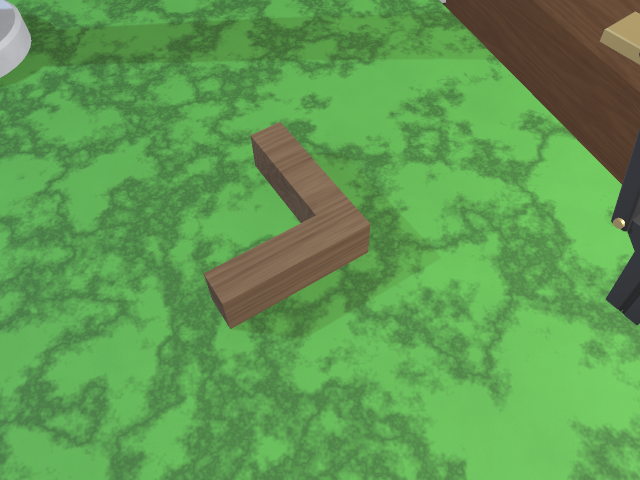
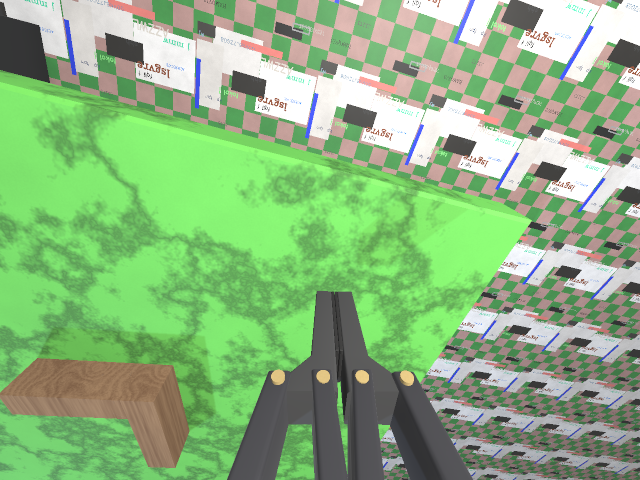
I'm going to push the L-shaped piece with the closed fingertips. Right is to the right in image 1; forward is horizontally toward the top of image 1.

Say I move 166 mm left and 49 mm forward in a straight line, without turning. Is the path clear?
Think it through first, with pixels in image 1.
Path of the gripper's tip: (633, 301) to (285, 223)
Height above the table: 19 mm to 19 mm
After 124 mm, a finger hits the L-shaped piece at (369, 223).
Answer: No.
